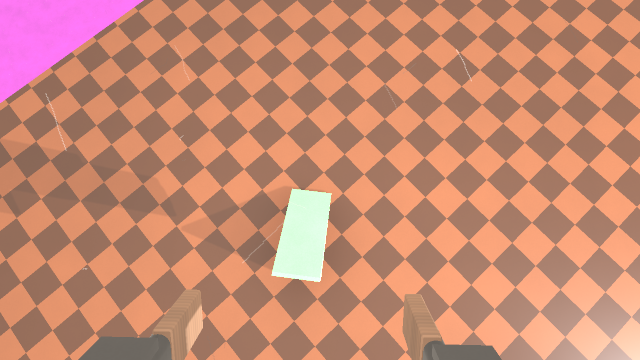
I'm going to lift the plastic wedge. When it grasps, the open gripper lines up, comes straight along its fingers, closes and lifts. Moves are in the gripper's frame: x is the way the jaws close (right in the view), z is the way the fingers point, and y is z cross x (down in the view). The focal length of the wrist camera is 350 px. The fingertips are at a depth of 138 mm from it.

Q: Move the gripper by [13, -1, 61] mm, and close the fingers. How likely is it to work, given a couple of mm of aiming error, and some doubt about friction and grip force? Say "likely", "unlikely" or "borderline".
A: likely

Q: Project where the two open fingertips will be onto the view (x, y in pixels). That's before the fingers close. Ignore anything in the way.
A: [264, 247] and [404, 249]
